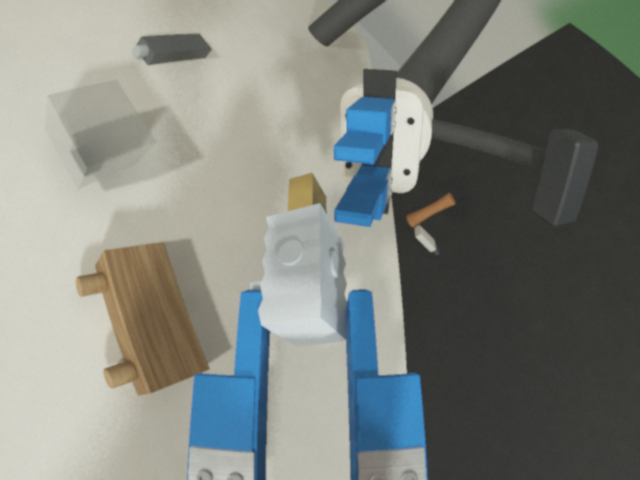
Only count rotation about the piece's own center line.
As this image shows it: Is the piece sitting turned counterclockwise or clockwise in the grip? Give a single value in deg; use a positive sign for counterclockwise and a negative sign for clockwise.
22
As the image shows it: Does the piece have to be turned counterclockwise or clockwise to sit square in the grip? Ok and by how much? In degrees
clockwise, 22 deg
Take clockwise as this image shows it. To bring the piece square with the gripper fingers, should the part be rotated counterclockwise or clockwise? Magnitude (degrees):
clockwise, 22 deg
